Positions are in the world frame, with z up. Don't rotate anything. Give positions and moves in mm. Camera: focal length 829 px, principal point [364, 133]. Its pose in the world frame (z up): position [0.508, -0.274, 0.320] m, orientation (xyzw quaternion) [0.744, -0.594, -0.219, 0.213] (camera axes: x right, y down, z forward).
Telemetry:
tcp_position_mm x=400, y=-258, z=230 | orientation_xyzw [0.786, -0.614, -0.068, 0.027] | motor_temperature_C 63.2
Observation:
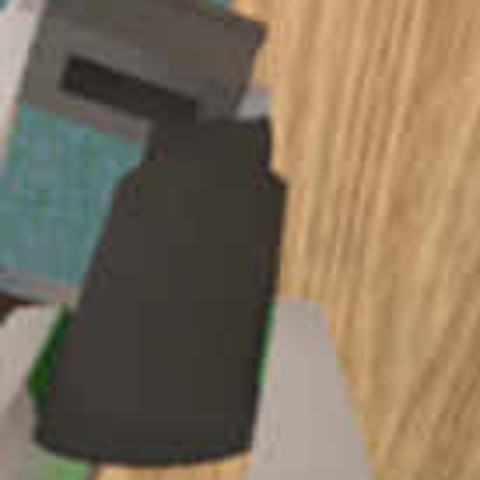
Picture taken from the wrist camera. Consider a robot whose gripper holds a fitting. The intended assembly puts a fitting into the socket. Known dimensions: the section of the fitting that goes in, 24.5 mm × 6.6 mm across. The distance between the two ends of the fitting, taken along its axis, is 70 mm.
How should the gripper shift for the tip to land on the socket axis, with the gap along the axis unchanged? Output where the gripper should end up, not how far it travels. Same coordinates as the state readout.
x=405, y=-241, z=232

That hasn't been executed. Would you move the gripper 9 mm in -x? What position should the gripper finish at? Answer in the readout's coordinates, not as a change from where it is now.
x=391, y=-258, z=230

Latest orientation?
[0.786, -0.614, -0.068, 0.027]
